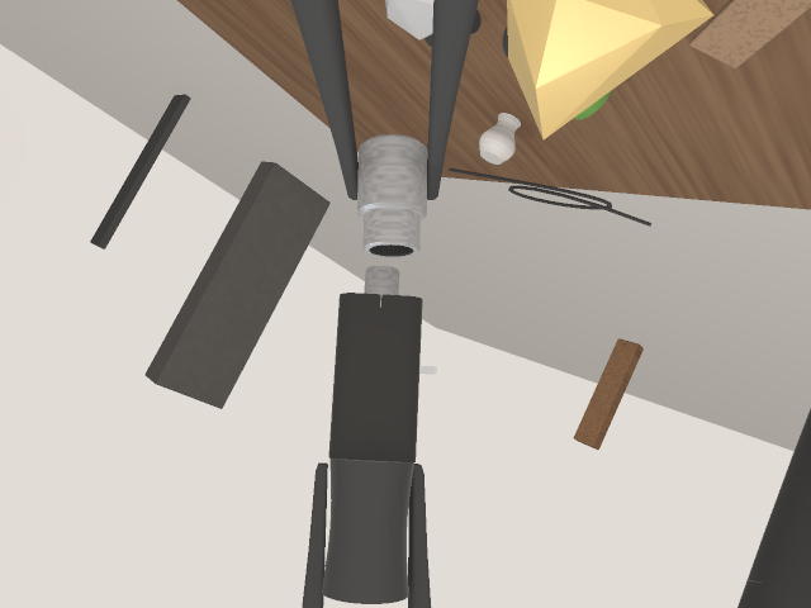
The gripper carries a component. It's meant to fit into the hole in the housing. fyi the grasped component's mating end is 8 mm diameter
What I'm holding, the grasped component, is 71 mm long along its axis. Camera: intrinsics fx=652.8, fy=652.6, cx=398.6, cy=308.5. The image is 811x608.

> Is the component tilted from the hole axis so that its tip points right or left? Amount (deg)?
right, 2°
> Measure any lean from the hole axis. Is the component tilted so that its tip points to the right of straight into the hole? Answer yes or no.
yes
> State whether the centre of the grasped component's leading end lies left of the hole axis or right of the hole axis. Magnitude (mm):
left, 1.9 mm
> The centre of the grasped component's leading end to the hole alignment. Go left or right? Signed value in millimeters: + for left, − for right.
-1.9
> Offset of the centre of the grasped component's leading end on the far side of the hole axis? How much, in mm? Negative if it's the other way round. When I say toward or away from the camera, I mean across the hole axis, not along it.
10.7
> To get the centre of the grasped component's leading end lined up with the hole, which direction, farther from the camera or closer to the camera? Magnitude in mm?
closer, 10.7 mm
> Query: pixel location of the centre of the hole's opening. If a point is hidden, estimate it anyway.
(391, 250)
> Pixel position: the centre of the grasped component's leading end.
(382, 269)
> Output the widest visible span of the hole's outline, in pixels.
41 px
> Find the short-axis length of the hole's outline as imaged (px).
11 px
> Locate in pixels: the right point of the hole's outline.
(412, 251)
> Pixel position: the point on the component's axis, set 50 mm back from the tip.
(370, 489)
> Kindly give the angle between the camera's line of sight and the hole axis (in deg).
75°
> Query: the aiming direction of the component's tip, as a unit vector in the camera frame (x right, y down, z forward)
[0.05, -0.98, 0.18]
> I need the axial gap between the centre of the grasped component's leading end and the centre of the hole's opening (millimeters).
1.7 mm
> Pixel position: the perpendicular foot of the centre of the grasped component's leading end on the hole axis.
(391, 258)
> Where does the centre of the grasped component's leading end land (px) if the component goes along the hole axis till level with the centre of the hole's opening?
(382, 262)
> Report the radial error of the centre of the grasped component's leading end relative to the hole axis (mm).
10.8 mm
